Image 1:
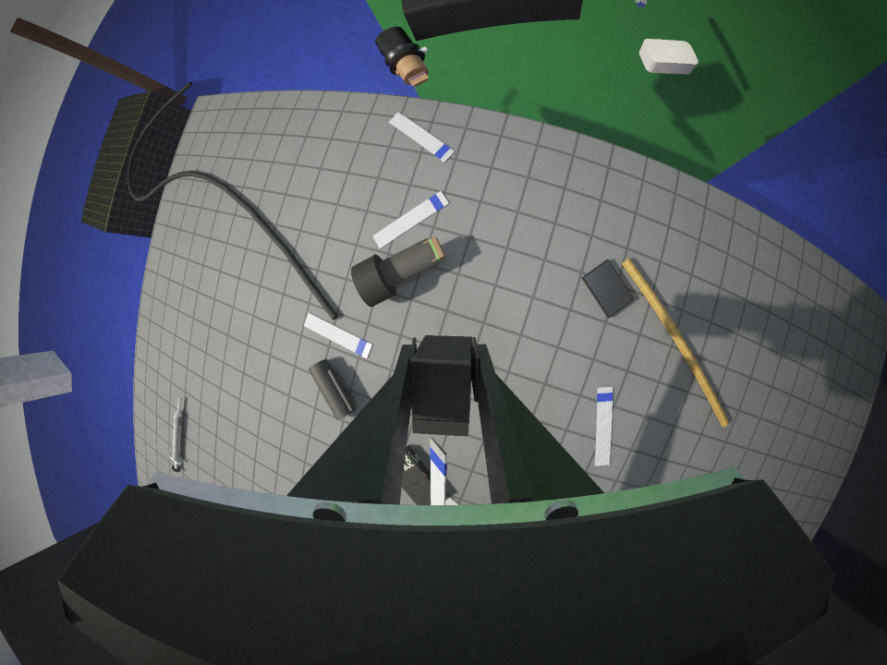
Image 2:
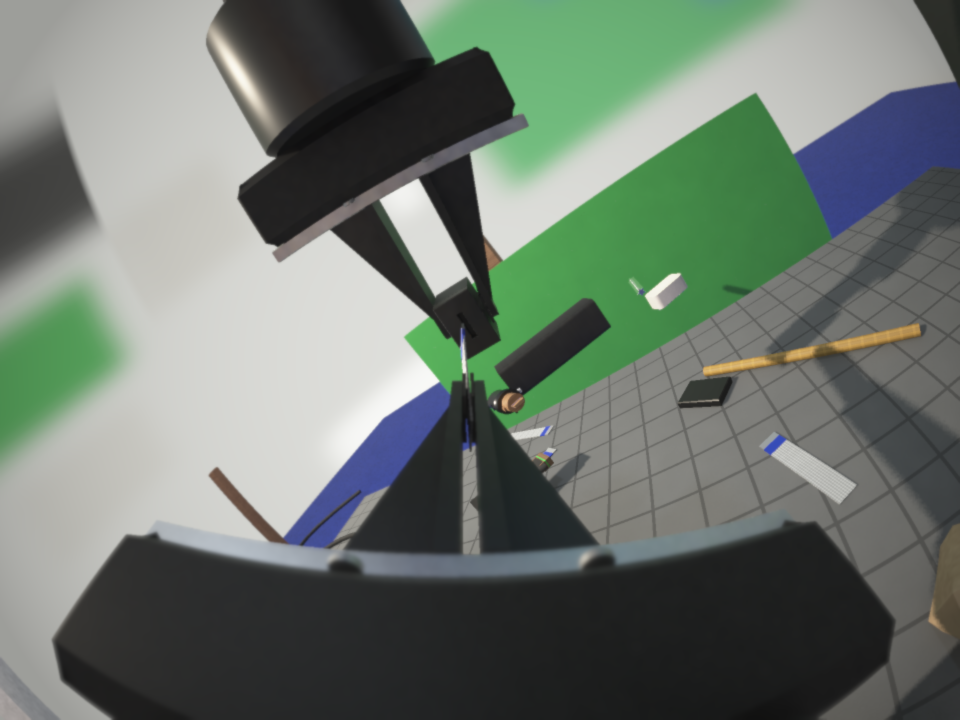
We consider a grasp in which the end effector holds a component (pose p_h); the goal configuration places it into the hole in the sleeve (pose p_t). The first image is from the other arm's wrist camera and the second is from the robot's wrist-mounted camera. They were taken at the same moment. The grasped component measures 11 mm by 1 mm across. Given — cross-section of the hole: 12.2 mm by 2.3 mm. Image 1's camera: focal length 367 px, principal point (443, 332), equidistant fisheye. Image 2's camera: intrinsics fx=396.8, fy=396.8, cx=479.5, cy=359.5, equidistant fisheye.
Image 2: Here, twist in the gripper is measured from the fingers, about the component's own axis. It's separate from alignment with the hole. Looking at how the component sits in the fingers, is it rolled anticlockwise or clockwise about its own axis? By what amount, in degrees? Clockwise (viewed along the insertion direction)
2° clockwise
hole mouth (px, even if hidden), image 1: (444, 415)
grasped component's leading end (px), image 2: (462, 336)
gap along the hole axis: 11.6 mm
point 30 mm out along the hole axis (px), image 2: (467, 354)
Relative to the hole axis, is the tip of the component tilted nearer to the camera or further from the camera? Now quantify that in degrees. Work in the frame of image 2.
6° nearer
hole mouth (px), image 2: (467, 325)
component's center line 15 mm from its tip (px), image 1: (438, 476)
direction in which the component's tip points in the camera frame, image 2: [-0.08, -0.51, 0.86]
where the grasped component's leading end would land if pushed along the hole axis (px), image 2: (462, 326)
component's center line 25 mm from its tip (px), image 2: (465, 370)
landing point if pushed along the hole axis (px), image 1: (438, 416)
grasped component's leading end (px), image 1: (438, 445)
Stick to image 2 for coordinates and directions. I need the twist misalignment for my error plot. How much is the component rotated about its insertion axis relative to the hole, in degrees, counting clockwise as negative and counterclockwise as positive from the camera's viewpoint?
-34°
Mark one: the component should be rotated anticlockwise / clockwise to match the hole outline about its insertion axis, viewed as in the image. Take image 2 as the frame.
anticlockwise
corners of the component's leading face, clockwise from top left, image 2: (461, 323), (463, 323), (463, 348), (460, 348)
